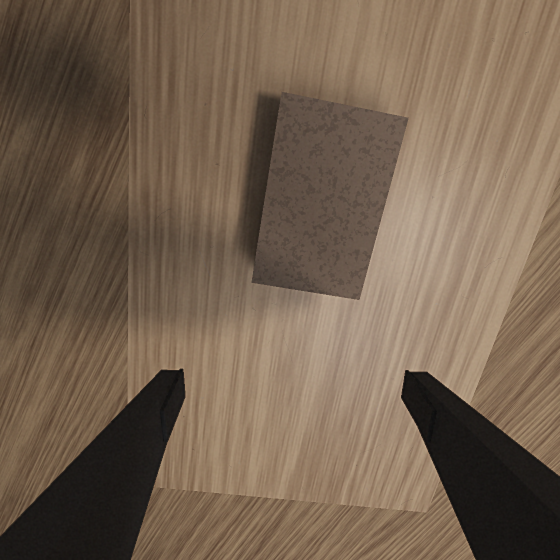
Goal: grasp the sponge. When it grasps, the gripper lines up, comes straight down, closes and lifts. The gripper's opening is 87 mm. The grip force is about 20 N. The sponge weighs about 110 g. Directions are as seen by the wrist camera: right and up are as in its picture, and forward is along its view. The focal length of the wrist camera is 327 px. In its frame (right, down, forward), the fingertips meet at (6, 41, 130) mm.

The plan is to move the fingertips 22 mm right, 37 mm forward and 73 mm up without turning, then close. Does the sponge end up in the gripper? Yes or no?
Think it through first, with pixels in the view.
Open fingertips: (250, 217) and (418, 220)
Their height above the table: 19 mm
Way in: clear.
The fingers overlap it by 6 mm from their tips.
Width at the pads: 59 mm
Once gripped, the pads press on it about 5° from head-on.
Weight: about 110 g
Center of mass: (320, 203), 7 mm horizontally from the middle of where it's gripped
The pads can hold that.
Answer: Yes
